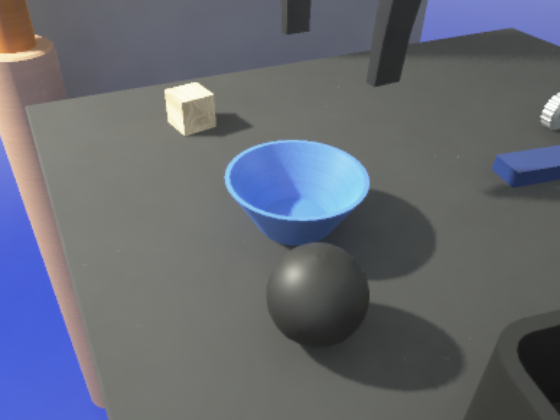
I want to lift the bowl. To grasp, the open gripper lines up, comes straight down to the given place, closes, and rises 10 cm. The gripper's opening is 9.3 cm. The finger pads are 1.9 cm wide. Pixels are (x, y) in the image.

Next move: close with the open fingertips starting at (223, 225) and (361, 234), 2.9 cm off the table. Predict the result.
It slips out as the fingers close.
